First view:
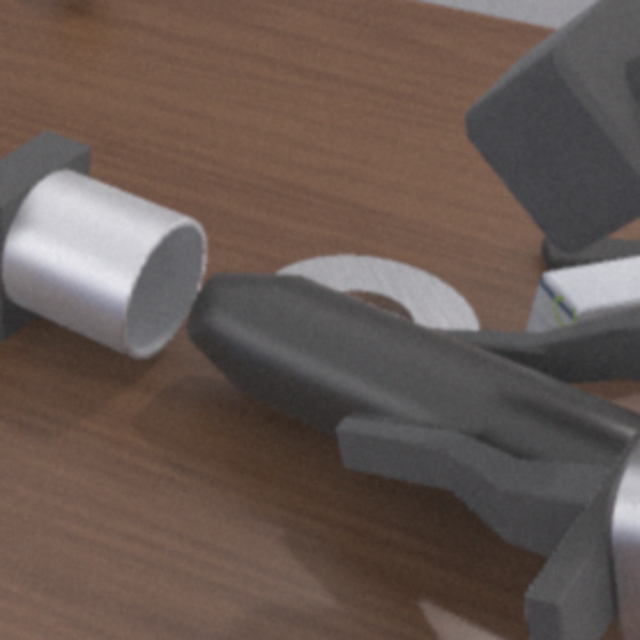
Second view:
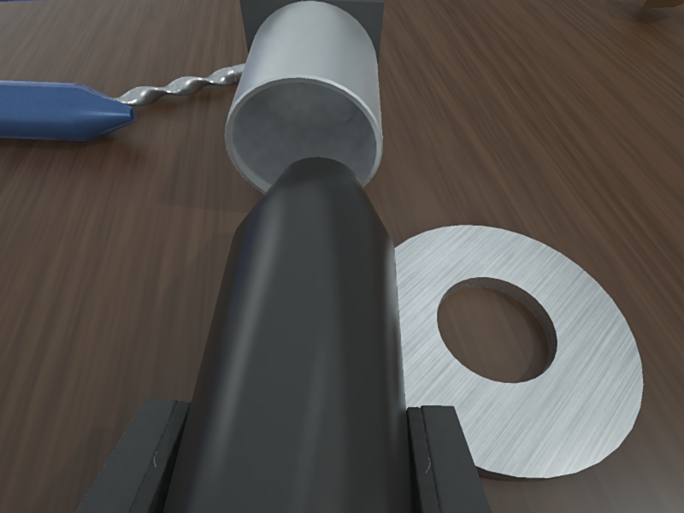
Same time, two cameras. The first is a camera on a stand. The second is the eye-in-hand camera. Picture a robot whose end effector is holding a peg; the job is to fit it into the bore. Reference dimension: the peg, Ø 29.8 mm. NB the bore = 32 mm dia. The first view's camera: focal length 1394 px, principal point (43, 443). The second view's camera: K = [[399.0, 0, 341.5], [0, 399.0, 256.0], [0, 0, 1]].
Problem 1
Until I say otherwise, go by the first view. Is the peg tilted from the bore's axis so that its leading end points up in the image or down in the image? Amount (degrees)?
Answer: Up, 0.2°
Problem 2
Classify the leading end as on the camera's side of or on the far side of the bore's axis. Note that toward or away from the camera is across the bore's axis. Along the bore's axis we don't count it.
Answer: Far side
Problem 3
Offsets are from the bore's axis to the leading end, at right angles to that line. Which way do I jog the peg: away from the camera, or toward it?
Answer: toward
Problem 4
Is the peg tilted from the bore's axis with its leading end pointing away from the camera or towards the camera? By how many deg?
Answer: Away, 0.3°
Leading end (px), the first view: (208, 307)
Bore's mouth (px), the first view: (166, 290)
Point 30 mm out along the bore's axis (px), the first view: (278, 338)
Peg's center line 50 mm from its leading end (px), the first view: (402, 392)
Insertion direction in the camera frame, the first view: [-0.79, -0.41, 0.46]
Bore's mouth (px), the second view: (304, 151)
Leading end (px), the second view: (319, 190)
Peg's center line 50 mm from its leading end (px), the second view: (297, 443)
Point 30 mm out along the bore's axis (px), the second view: (291, 259)
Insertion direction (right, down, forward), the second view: [0.02, -0.79, 0.61]
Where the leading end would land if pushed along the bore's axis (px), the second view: (321, 162)
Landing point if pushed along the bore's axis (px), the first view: (174, 293)
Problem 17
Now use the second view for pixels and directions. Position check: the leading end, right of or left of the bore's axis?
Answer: Right
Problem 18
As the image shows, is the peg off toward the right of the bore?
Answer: Yes
